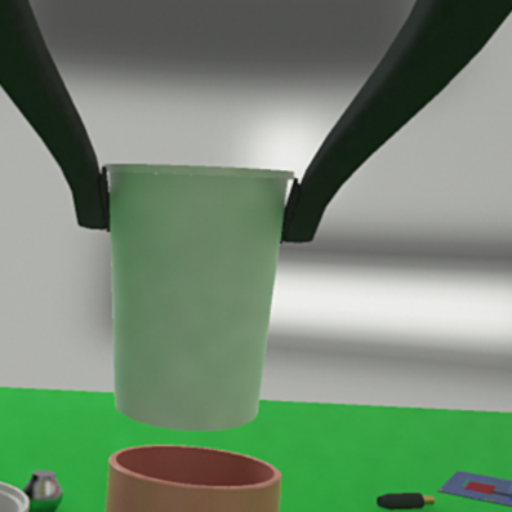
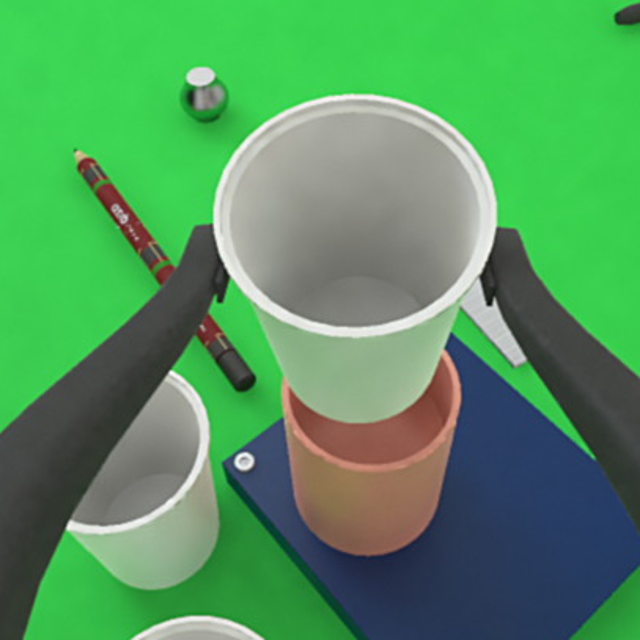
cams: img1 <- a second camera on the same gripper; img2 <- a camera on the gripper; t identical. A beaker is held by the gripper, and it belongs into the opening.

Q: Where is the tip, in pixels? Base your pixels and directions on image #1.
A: (185, 405)
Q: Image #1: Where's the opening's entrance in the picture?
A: (194, 464)
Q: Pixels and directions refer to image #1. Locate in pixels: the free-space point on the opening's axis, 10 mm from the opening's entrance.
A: (196, 426)
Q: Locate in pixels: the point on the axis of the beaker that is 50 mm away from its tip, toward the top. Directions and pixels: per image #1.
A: (194, 224)
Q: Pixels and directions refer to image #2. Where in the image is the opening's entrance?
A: (370, 387)
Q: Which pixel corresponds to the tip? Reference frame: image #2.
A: (358, 346)
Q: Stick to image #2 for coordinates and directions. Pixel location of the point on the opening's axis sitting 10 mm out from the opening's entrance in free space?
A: (371, 368)
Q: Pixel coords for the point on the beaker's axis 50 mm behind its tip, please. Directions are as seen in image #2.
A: (355, 247)
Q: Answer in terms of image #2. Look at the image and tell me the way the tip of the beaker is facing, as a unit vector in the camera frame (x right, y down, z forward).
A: [0.03, 0.44, 0.90]
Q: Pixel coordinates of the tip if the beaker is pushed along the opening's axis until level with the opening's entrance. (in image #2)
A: (357, 377)
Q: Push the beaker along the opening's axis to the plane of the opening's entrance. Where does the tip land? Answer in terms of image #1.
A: (181, 460)
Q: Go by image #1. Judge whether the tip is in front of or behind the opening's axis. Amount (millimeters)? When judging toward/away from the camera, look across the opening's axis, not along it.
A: behind, 3.1 mm
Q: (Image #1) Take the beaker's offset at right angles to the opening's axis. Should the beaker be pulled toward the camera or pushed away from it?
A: pulled
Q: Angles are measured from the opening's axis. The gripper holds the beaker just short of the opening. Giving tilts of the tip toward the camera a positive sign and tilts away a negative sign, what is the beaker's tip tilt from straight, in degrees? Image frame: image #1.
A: -10°
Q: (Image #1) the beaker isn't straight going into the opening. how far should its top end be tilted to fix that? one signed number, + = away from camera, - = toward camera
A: +10°
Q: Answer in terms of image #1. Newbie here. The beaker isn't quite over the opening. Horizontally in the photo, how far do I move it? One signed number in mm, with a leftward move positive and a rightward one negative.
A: -3.5 mm
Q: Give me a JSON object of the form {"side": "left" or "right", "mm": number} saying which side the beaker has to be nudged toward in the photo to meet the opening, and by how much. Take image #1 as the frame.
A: {"side": "right", "mm": 3.5}
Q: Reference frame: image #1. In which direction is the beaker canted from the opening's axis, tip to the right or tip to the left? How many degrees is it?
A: right, 1 degree
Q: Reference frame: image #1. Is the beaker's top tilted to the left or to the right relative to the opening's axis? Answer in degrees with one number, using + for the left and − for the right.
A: 1
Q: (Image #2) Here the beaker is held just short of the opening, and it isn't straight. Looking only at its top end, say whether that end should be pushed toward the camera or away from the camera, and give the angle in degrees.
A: Away from the camera, 10°
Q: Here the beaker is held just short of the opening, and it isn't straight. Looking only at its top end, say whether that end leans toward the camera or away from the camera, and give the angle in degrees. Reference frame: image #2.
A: Toward the camera, 10°
